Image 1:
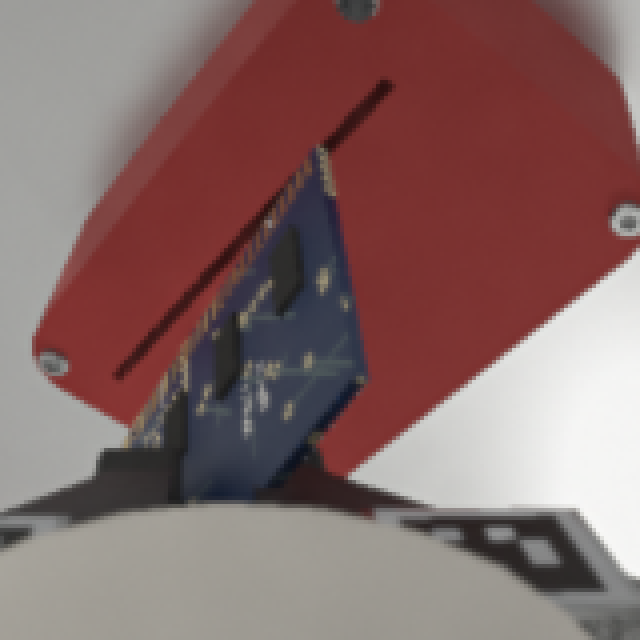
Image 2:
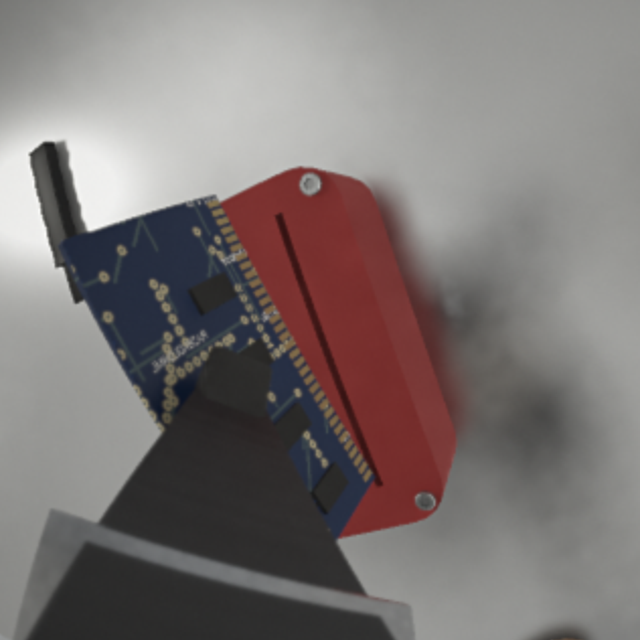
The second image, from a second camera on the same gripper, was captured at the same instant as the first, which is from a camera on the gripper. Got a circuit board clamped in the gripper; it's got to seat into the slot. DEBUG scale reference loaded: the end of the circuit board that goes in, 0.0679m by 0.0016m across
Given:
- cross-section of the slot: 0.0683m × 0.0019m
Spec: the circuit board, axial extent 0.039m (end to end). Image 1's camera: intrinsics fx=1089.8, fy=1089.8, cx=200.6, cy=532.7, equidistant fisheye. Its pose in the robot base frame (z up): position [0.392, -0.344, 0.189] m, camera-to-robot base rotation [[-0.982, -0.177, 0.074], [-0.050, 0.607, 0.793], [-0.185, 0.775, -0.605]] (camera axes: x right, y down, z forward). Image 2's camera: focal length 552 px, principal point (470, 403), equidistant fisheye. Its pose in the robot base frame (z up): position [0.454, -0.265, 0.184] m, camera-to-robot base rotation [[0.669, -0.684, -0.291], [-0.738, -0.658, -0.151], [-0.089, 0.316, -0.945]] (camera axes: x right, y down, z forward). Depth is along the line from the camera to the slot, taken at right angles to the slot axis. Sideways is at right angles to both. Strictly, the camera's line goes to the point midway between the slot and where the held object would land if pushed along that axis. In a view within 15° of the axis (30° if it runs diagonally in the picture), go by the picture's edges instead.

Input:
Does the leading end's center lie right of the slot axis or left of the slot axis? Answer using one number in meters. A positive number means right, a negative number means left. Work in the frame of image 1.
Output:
-0.002
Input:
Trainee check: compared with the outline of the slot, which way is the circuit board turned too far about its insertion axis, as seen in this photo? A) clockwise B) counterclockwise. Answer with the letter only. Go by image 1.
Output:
B
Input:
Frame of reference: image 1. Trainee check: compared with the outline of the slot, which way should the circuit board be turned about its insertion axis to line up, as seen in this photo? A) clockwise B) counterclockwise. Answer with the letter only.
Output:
A
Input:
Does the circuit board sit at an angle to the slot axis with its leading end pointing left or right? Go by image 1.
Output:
left
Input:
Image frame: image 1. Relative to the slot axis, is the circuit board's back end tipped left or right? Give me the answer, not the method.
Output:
right
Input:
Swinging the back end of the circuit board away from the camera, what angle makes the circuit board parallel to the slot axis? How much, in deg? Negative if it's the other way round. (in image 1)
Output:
2.8
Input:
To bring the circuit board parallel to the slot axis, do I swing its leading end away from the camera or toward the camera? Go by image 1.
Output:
toward
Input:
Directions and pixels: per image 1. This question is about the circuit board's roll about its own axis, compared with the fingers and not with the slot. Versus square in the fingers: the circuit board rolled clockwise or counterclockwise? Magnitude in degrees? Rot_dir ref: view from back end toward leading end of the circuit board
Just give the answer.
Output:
clockwise, 27.0 degrees
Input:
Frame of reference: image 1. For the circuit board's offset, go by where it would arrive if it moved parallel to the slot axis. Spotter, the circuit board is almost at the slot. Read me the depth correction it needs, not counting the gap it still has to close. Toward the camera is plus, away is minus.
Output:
+6 mm
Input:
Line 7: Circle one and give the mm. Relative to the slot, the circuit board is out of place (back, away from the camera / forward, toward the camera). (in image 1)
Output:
Back, away from the camera, 6 mm
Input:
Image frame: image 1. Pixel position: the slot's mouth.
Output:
(234, 247)
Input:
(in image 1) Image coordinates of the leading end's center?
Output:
(191, 342)
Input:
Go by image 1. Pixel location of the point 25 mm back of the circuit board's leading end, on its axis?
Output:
(193, 484)
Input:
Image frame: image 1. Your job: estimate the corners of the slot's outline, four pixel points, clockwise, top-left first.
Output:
(379, 82), (391, 91), (123, 378), (113, 372)
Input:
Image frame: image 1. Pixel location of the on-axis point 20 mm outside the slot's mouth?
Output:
(208, 341)
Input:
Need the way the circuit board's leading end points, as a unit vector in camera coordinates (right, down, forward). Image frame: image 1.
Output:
[-0.01, -0.78, 0.62]
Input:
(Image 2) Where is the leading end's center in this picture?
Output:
(292, 342)
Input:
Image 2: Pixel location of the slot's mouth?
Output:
(328, 355)
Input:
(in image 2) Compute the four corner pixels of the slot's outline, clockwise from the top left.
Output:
(275, 219), (283, 216), (382, 482), (375, 484)
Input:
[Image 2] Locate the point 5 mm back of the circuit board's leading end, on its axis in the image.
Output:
(279, 351)
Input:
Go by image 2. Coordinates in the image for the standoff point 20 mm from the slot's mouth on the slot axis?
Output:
(294, 379)
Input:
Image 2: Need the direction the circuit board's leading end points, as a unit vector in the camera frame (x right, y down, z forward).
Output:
[0.21, -0.46, 0.86]
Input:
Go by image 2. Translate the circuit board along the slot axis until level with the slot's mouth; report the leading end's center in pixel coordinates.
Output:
(316, 328)
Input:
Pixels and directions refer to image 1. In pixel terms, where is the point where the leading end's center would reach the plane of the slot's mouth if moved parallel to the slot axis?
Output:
(210, 276)
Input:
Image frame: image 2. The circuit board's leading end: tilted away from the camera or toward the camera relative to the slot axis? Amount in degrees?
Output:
toward, 10.6 degrees
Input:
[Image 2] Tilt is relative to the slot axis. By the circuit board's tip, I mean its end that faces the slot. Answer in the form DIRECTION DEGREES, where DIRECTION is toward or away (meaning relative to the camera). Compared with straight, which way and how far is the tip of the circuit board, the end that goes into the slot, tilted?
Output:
toward 10.6
